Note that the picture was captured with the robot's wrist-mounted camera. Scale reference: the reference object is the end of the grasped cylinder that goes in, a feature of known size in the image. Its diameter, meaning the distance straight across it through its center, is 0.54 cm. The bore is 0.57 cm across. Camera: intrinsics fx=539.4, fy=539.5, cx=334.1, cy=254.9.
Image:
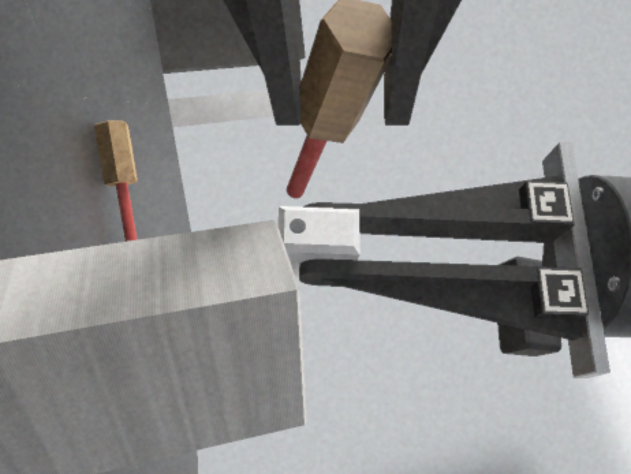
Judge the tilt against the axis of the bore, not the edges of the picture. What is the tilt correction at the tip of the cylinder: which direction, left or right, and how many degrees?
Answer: Right, 9.6°
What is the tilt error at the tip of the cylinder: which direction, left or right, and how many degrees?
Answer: Left, 9.6°
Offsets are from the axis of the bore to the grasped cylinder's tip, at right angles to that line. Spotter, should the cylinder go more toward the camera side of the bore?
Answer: Yes
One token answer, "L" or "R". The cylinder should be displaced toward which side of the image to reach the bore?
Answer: R
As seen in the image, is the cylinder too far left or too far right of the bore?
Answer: Too far left
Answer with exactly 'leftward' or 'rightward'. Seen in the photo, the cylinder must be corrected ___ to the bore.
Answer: rightward
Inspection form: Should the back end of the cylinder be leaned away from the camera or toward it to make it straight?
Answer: The back end should be leaned 2.2° toward the camera.
